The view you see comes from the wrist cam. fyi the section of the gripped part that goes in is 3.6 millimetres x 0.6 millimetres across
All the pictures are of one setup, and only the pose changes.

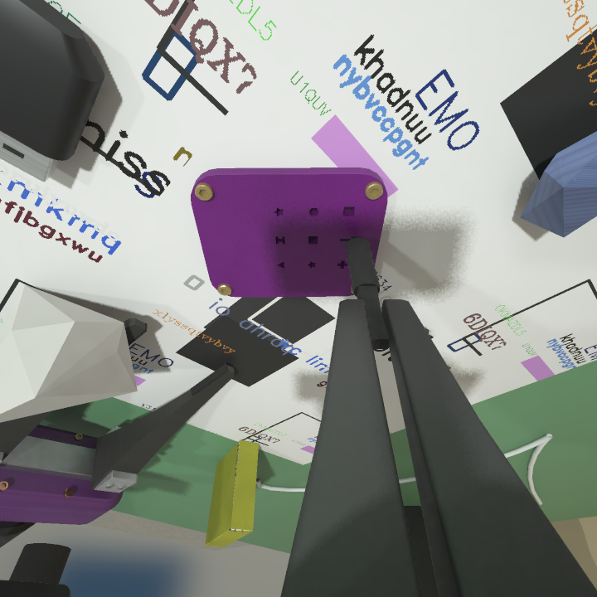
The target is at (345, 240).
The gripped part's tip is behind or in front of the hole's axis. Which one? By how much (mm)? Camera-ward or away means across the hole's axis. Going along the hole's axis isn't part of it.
1 mm in front
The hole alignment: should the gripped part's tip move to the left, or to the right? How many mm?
4 mm left
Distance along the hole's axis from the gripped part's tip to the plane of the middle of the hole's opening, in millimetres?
1 mm

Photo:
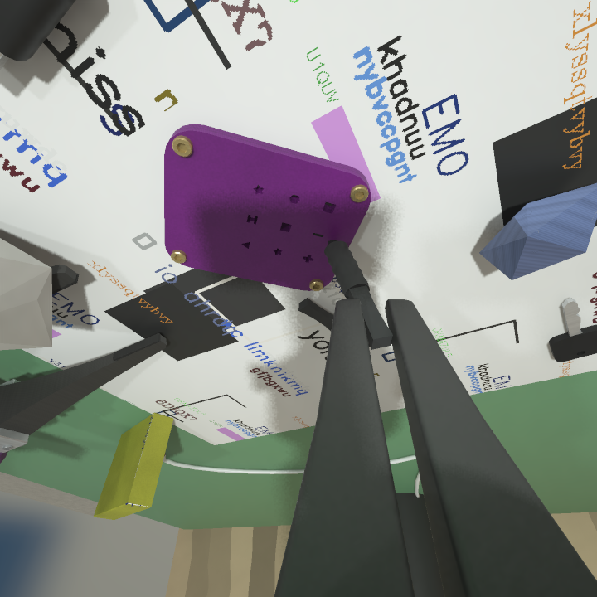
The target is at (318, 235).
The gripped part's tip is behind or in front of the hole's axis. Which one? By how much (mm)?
3 mm behind
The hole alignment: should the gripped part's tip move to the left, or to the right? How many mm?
5 mm left
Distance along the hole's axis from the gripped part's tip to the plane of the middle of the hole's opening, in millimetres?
1 mm

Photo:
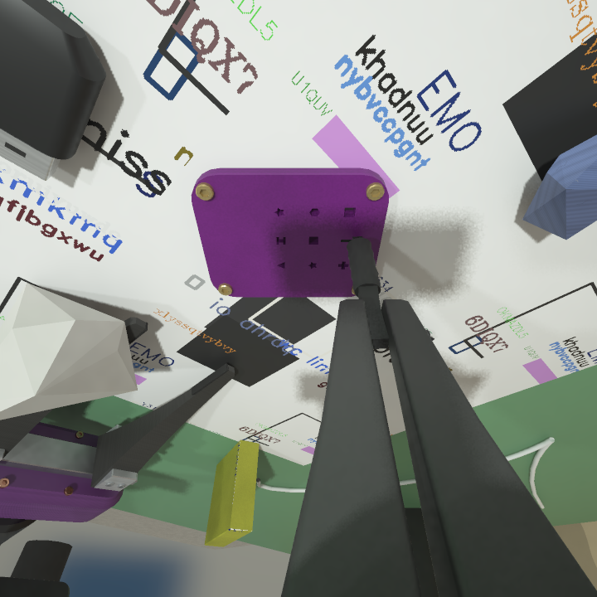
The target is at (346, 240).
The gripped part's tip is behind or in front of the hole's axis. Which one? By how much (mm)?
1 mm in front
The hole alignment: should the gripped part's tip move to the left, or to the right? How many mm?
4 mm left
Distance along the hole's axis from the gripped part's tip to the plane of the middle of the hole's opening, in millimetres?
0 mm

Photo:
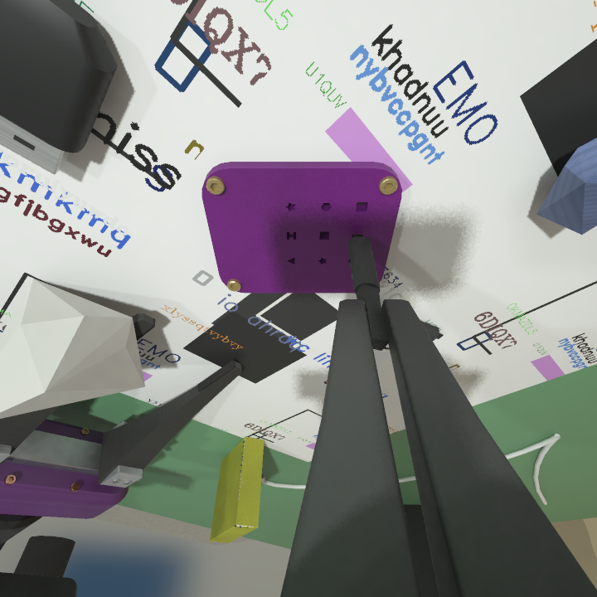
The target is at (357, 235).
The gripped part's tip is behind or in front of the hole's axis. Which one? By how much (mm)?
0 mm
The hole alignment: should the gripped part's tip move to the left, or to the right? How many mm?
0 mm
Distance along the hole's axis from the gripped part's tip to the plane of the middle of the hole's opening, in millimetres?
0 mm

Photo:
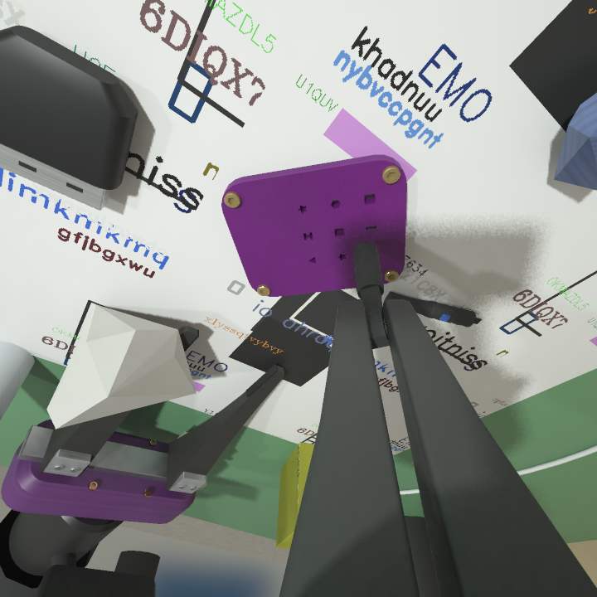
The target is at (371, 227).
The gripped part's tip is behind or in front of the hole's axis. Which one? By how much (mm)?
1 mm behind
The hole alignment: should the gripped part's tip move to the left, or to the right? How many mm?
4 mm right
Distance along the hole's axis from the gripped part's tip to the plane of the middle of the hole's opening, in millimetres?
7 mm
